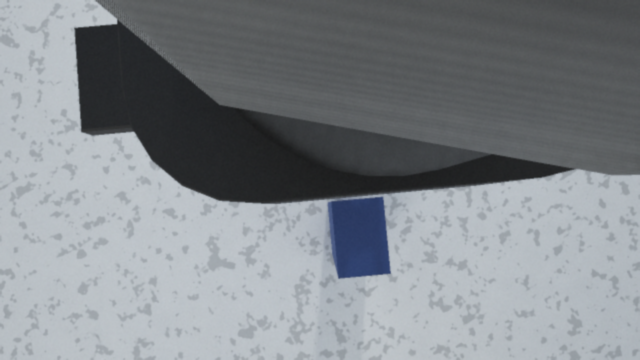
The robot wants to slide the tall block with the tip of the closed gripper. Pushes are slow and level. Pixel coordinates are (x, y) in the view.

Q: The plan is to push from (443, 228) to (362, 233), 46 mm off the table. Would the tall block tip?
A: Yes
